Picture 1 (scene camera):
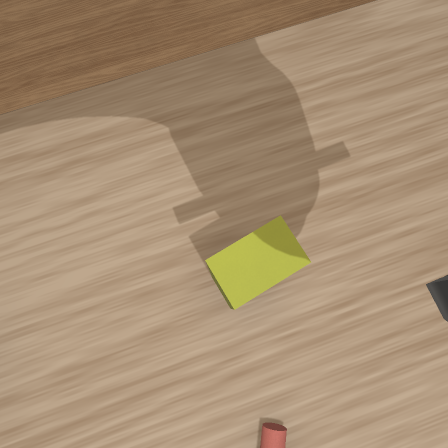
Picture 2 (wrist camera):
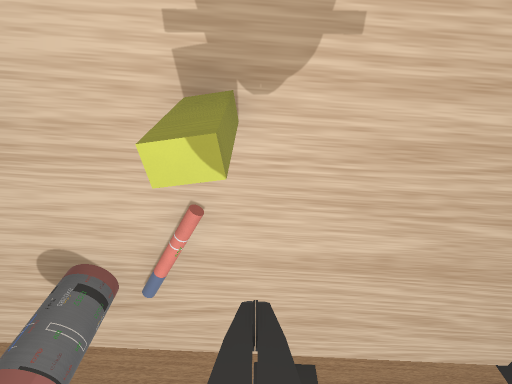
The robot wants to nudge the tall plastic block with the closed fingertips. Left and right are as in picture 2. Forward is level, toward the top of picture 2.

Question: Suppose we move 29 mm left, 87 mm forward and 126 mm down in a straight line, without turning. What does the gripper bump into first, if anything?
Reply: The tall plastic block
